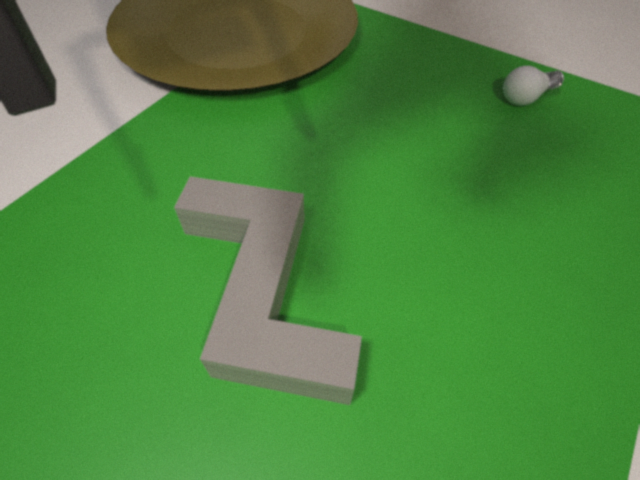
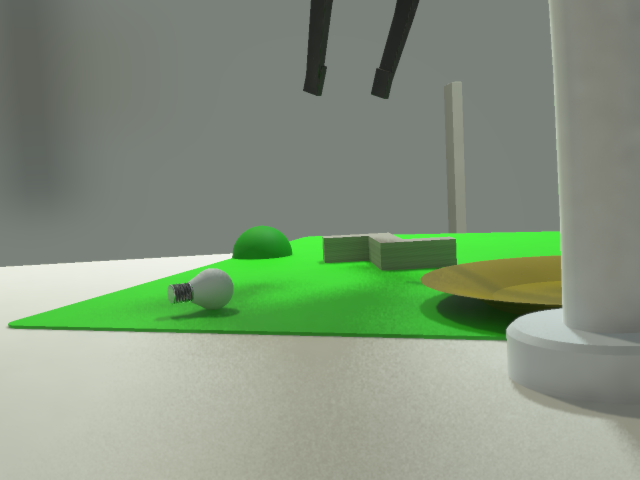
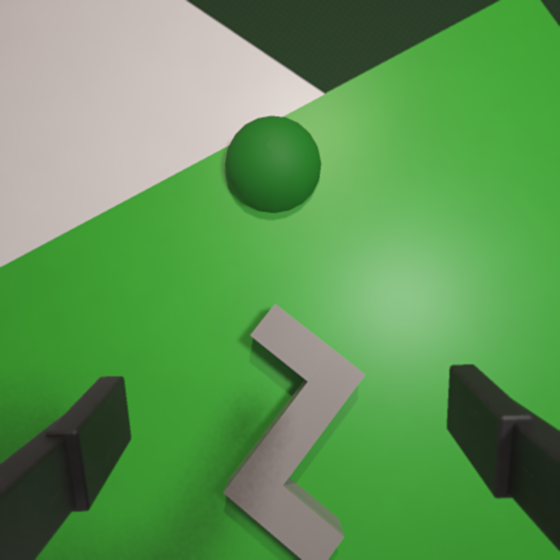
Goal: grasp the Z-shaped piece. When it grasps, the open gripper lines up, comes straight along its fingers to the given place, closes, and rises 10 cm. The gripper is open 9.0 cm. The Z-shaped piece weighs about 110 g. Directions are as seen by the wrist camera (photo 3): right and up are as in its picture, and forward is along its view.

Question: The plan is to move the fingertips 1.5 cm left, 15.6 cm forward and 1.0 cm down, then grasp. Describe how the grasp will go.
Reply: A finger hits the Z-shaped piece on the way in.

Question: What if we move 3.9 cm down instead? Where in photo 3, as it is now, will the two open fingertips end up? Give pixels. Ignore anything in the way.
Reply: (128, 546) and (447, 537)

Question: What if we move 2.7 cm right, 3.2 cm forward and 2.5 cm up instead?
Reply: (234, 310) and (486, 301)
